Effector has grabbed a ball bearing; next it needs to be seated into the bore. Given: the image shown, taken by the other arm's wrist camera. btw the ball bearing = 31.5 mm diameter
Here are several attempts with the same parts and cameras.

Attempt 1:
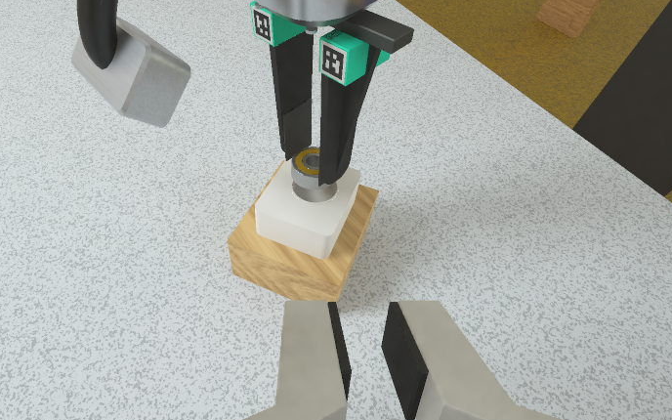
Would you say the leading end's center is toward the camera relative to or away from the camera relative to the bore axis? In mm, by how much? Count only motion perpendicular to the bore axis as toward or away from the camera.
5.4 mm away
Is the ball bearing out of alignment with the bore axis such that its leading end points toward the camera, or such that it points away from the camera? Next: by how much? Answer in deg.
0°
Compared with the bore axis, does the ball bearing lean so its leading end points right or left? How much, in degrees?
0°
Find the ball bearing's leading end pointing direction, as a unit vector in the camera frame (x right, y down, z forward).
[0.01, 0.63, 0.77]

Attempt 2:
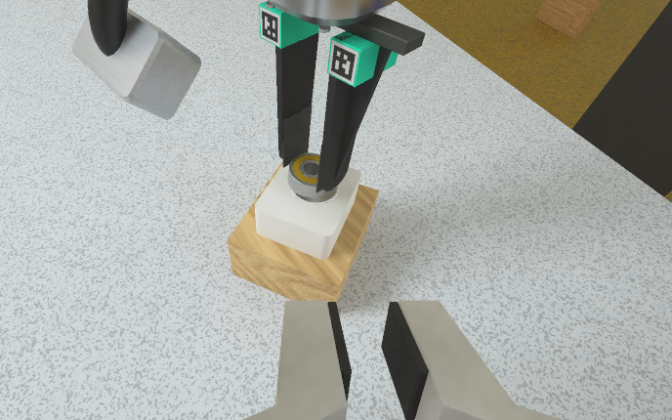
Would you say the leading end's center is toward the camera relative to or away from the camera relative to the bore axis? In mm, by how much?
0.9 mm away
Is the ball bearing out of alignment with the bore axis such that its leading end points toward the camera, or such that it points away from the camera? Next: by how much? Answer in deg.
3° away
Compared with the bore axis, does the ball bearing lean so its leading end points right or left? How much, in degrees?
4° left
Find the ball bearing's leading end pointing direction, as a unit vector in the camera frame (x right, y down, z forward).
[-0.06, 0.58, 0.81]

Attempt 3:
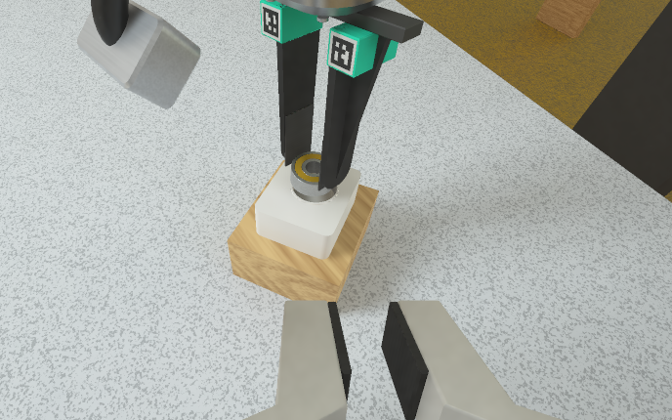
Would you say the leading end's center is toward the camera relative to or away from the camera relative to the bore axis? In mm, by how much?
1.1 mm away
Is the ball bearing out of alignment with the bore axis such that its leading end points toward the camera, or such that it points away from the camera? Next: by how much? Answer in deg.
3° away
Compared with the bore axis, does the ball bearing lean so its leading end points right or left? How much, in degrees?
2° left
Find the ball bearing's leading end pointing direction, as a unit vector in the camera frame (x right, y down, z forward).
[-0.01, 0.59, 0.81]

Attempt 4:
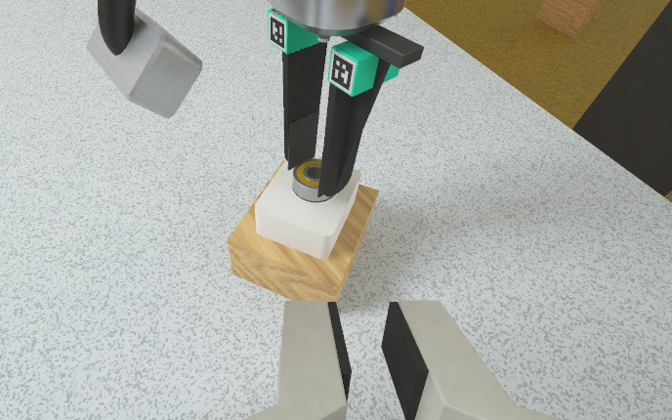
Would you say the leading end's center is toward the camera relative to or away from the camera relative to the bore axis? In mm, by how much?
0.2 mm toward
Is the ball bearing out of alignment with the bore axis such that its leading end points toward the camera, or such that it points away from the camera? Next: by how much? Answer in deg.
2° toward
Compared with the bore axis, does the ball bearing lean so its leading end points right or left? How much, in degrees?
1° right
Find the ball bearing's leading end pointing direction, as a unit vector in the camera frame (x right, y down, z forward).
[0.02, 0.66, 0.75]
